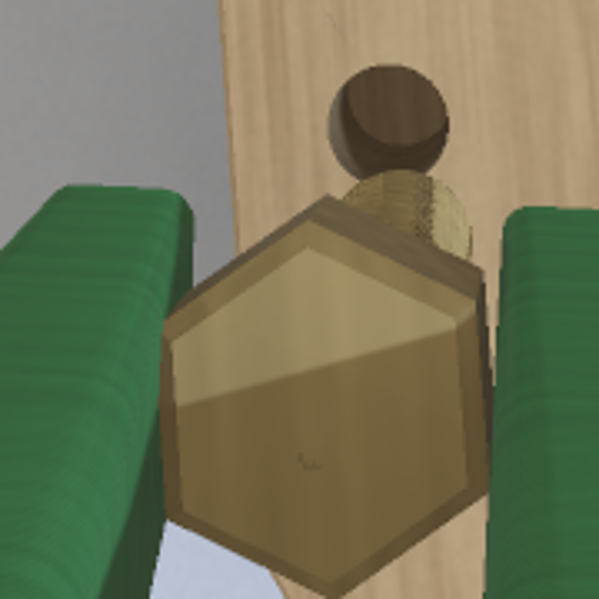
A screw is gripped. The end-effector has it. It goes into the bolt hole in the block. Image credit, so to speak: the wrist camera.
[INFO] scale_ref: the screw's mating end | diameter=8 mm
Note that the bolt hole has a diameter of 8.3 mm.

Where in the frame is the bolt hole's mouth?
[388, 125]
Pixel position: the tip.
[400, 242]
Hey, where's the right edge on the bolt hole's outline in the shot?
[449, 125]
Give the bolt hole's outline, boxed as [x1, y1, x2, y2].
[327, 64, 448, 187]
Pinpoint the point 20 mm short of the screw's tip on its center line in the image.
[367, 313]
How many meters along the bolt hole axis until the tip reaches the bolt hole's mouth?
Can't tell exactly when looking along the axis: about 0.023 to 0.042 m. A look from the side would help.
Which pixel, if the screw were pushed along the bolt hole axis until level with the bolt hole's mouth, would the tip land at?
[424, 151]
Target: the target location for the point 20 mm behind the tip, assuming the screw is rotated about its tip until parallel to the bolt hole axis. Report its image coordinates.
[382, 313]
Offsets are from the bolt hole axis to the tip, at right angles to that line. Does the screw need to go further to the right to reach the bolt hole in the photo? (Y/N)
N
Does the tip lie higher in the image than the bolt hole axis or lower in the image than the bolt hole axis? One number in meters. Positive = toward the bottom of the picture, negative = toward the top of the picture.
0.002
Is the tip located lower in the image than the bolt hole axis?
Yes
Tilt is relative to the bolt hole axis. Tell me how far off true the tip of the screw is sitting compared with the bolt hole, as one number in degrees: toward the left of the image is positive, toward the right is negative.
-2°
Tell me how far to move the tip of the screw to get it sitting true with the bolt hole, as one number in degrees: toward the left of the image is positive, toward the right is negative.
2°
